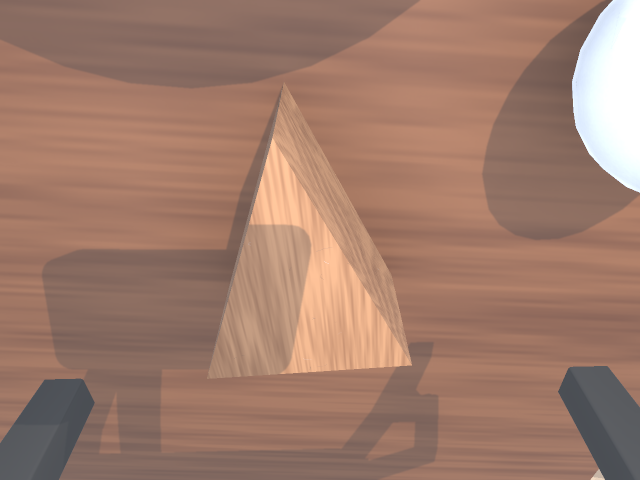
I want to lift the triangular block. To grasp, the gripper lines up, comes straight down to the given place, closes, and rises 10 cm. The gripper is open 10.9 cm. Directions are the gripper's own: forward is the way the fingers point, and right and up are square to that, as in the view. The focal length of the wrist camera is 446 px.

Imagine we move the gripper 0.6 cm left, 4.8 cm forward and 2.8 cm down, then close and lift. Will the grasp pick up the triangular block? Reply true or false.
false
